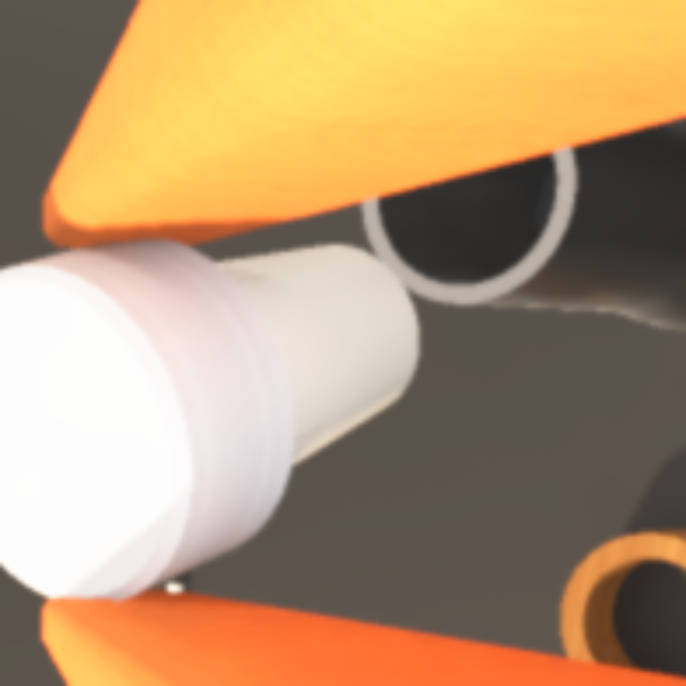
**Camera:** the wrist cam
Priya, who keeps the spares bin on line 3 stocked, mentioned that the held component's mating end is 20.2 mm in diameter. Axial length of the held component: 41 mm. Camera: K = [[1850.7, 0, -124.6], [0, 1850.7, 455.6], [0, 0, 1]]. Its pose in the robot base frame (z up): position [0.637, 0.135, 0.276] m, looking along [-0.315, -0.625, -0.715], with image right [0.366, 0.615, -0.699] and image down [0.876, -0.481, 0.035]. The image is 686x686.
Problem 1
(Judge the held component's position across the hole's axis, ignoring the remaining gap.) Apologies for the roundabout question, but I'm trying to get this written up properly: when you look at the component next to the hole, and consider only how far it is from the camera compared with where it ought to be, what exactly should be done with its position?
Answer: Move it farther from the camera
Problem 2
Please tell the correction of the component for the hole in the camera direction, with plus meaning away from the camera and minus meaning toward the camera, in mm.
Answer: +5.5 mm
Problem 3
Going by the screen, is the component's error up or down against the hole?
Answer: The error is down on the screen.
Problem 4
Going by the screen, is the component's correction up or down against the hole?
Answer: The correction is up on the screen.
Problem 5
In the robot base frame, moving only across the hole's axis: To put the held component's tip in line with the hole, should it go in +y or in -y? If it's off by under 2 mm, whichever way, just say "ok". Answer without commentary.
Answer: +y
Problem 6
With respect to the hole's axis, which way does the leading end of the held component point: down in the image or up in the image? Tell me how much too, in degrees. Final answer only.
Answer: 13.7° up
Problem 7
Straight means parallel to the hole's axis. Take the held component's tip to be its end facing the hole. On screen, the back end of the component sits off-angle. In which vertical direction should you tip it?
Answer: Up
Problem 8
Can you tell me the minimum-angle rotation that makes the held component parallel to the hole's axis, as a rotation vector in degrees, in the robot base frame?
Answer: [-11, -9, 0]
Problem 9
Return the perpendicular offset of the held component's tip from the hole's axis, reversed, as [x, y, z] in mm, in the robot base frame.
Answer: [-15.3, 4.7, 0.0]
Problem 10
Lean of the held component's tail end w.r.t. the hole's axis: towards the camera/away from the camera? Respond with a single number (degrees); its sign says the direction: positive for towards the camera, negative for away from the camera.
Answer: -3.7
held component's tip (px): [343, 330]
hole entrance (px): [464, 189]
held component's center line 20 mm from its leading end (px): [208, 380]
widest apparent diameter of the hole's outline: 197 px
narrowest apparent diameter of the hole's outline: 175 px
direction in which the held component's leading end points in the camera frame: [0.74, -0.26, 0.62]
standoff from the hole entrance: 31.1 mm
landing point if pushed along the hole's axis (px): [495, 334]
